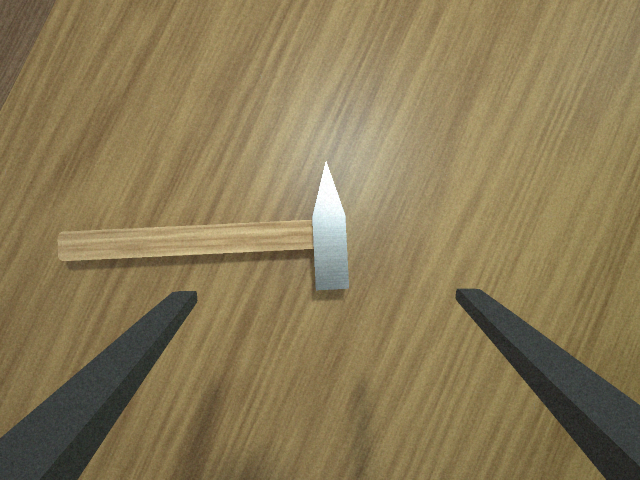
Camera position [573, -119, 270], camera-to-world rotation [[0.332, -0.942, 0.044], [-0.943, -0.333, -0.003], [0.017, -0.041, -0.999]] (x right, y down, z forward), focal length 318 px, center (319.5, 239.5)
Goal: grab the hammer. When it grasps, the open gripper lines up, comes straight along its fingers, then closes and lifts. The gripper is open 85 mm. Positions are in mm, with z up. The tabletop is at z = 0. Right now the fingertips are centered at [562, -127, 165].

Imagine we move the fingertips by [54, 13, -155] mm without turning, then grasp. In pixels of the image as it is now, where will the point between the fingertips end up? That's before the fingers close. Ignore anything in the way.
[326, 202]

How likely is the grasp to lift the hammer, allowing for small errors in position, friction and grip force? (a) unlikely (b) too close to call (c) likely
b
